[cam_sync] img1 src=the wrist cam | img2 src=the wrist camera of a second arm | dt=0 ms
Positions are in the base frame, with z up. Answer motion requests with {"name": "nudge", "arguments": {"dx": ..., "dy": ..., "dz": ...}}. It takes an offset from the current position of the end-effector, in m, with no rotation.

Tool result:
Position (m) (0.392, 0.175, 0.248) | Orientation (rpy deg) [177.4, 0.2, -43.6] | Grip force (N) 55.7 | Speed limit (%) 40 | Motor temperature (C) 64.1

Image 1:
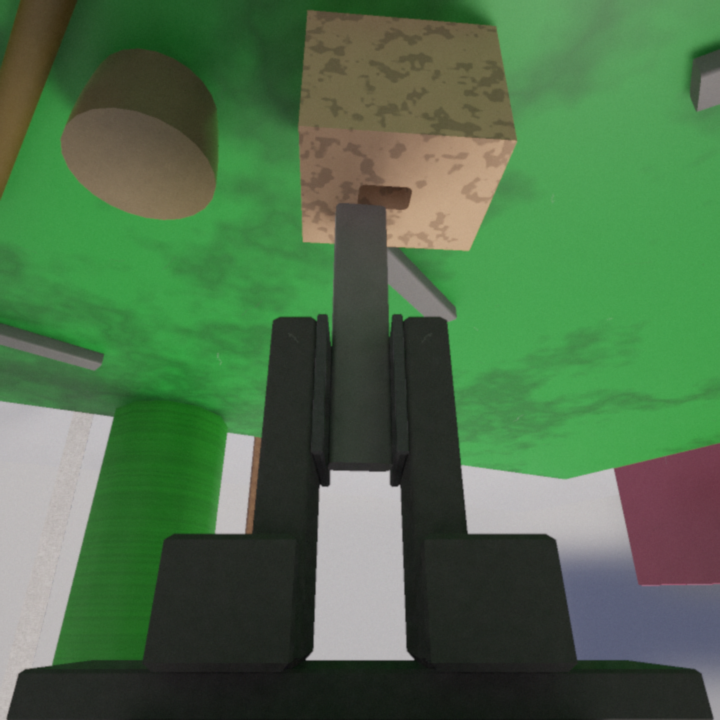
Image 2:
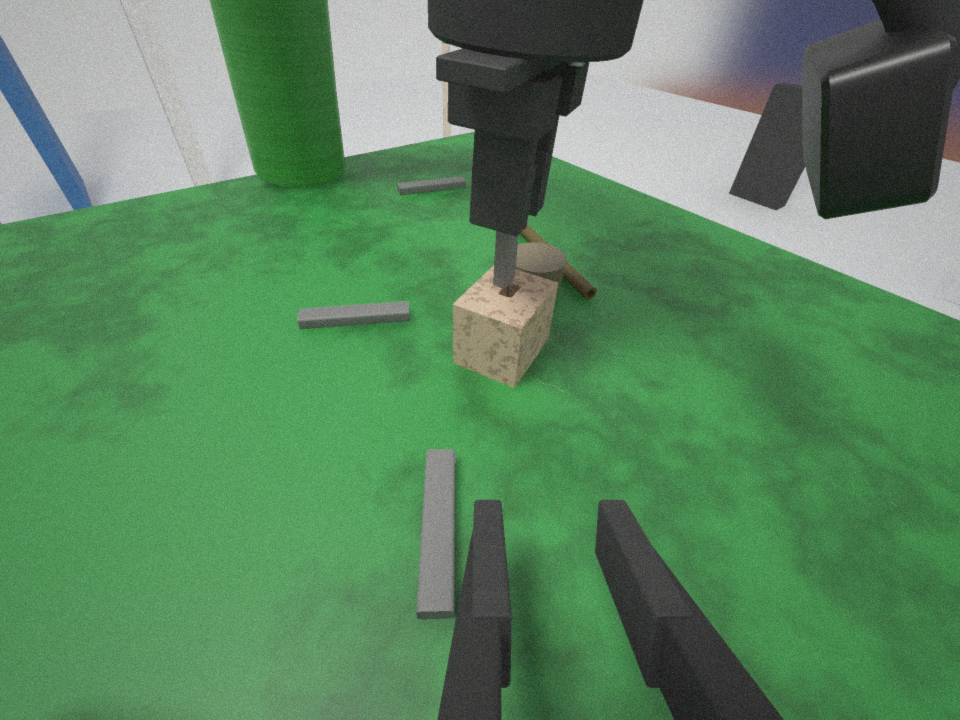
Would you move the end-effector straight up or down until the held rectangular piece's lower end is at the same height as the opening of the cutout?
{"name": "nudge", "arguments": {"dx": 0.000, "dy": 0.000, "dz": 0.000}}
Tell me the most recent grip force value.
55.7 N
